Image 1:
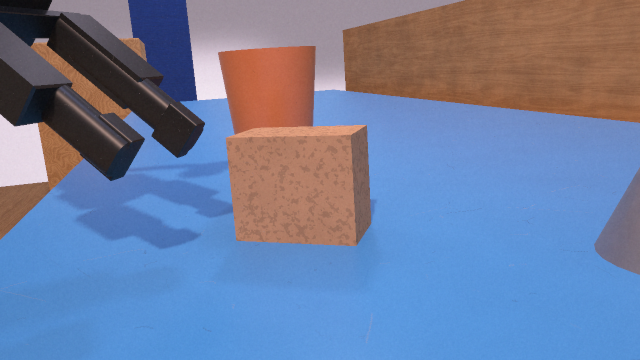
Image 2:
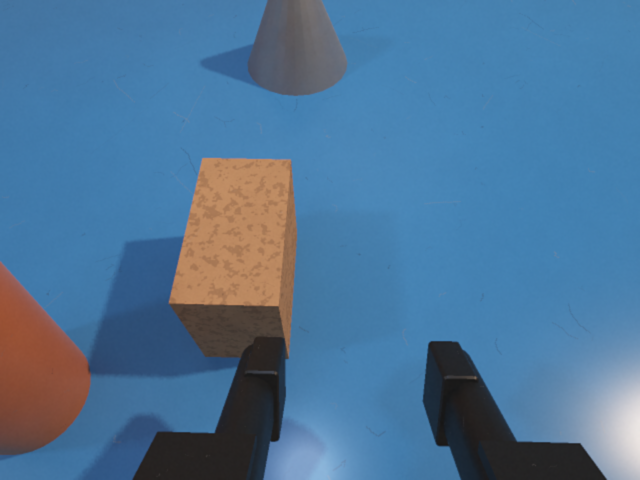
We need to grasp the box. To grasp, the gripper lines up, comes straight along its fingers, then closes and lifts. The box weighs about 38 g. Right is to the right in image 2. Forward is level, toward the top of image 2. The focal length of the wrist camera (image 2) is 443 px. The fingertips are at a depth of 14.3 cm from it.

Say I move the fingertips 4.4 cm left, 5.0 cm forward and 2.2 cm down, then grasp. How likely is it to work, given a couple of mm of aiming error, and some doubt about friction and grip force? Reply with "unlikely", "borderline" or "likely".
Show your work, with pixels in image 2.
Open fingertips: [192, 267] and [297, 269]
Their height above the table: 3.5 cm
Way in: clear.
The fingers overlap it by 3.6 cm from their tips.
Width at the pads: 3.7 cm
Once gripped, the pads press on it head-on.
Weight: about 38 g
Center of mass: [246, 261]
The pads can hold that.
Answer: likely
